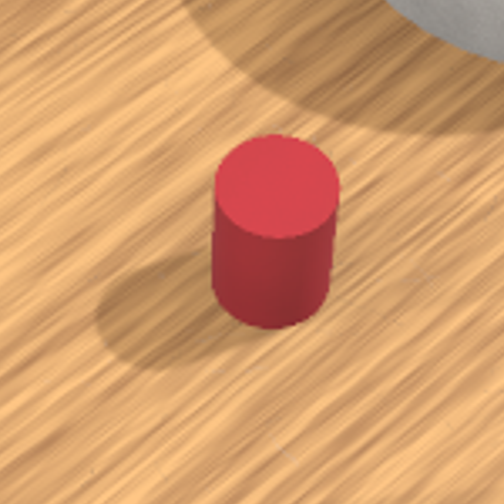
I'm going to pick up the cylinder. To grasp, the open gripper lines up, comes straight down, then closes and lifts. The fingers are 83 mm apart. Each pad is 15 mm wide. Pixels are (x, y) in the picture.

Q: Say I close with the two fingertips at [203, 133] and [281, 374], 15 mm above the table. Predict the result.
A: It's held firmly, and lifts cleanly.
